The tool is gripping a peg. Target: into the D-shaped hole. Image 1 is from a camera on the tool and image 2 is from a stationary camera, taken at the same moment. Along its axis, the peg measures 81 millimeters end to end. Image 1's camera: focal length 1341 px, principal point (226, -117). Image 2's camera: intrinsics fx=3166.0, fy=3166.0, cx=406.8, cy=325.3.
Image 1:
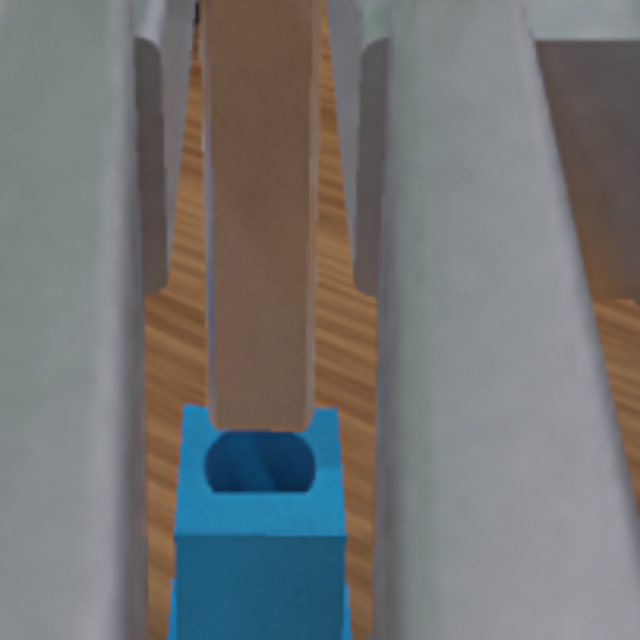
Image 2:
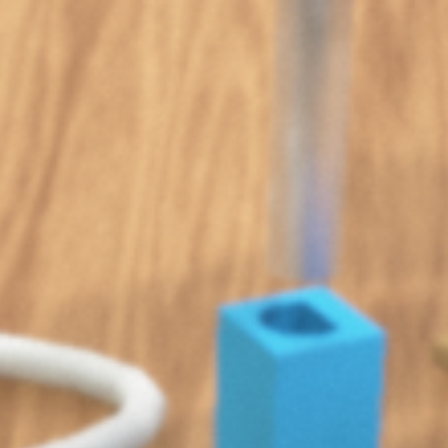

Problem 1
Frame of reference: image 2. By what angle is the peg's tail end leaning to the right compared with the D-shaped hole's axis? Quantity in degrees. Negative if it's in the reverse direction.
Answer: 0
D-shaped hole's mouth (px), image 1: (260, 464)
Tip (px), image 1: (260, 407)
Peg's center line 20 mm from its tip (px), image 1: (260, 246)
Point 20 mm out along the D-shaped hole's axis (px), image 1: (260, 309)
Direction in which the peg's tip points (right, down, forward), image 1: [0.01, 0.92, 0.39]
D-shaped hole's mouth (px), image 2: (300, 318)
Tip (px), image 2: (304, 265)
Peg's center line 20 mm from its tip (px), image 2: (310, 128)
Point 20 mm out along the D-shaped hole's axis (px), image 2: (306, 183)
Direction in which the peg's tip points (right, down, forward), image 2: [-0.05, 0.91, 0.42]
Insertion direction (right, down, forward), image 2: [-0.05, 0.91, 0.42]
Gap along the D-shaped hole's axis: 8 mm
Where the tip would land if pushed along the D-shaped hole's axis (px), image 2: (302, 317)
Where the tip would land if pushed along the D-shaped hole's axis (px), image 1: (259, 466)
